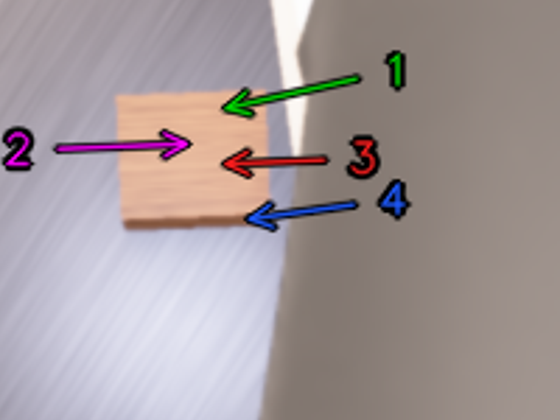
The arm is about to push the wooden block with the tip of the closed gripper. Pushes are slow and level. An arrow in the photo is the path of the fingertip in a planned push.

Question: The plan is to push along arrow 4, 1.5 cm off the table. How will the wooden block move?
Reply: It slides, and turns clockwise by about 10° (seen from above).
